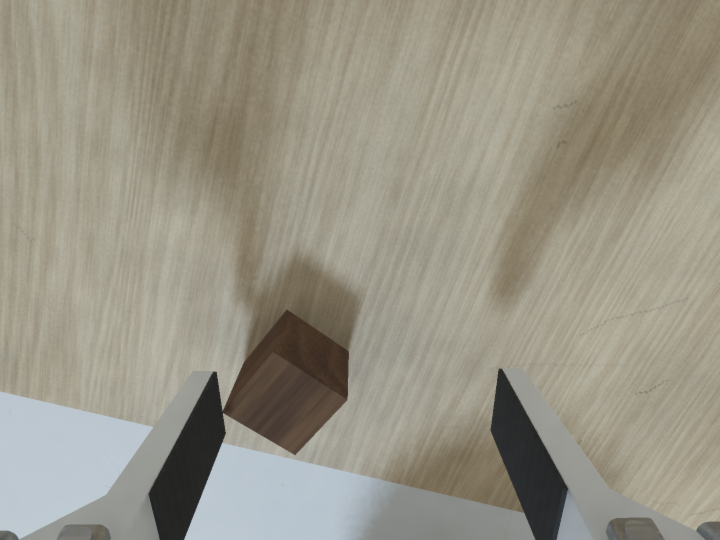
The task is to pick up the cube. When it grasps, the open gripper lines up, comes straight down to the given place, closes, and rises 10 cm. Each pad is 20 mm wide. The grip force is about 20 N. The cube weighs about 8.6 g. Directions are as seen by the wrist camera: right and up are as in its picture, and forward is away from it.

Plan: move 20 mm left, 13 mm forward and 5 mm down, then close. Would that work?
Yes

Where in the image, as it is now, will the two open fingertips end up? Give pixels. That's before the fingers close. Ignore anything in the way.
(168, 405) and (411, 402)
